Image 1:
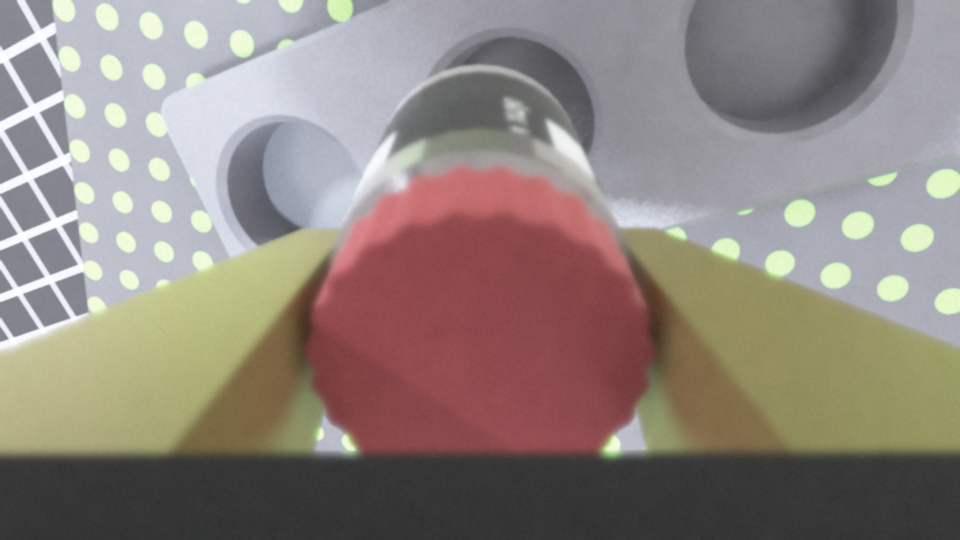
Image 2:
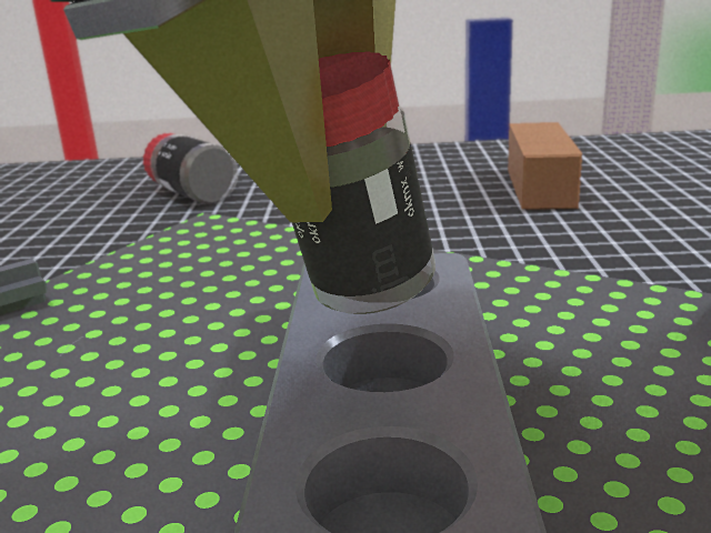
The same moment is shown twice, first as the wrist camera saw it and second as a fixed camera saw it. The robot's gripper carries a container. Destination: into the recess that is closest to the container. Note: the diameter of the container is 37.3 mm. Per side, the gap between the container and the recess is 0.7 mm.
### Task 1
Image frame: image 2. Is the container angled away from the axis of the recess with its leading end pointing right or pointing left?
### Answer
right
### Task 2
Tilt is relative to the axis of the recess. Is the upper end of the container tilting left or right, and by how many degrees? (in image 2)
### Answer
Left, 10.2 degrees
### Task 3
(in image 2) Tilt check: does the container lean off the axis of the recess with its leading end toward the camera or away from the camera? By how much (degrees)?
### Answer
away, 9.4°
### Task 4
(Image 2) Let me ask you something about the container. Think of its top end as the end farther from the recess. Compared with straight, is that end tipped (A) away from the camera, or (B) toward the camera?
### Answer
B
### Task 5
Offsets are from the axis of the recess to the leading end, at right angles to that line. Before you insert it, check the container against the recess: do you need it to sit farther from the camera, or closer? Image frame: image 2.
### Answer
Closer
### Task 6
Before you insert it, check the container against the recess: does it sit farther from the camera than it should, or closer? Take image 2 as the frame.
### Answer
Farther
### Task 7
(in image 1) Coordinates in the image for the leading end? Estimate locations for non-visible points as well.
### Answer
[479, 163]
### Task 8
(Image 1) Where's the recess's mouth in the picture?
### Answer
[507, 128]
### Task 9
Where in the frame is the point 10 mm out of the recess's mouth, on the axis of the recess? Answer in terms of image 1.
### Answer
[498, 136]
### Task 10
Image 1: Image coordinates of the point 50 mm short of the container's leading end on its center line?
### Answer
[480, 300]
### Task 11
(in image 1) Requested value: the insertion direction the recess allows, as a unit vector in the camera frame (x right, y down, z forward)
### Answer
[0.21, -0.38, 0.90]
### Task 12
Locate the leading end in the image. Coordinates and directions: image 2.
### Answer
[375, 280]
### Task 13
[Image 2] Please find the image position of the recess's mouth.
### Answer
[384, 354]
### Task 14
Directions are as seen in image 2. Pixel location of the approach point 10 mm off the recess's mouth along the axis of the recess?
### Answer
[383, 326]
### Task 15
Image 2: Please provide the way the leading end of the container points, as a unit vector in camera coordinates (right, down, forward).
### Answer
[0.23, 0.83, 0.51]
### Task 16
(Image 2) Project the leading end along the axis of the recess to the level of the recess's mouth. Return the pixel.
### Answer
[378, 352]
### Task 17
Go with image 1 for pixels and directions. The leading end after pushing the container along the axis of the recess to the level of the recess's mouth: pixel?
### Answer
[503, 139]
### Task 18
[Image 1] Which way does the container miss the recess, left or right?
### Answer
left
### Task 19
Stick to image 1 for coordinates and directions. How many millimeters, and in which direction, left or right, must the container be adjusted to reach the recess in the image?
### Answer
0.9 mm, right
